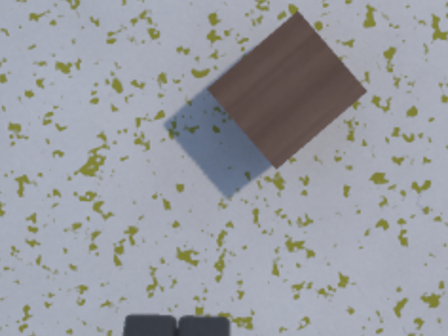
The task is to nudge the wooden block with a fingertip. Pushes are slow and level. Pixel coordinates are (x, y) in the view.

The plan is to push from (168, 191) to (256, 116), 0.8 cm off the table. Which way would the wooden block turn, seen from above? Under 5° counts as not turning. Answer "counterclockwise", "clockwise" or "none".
none
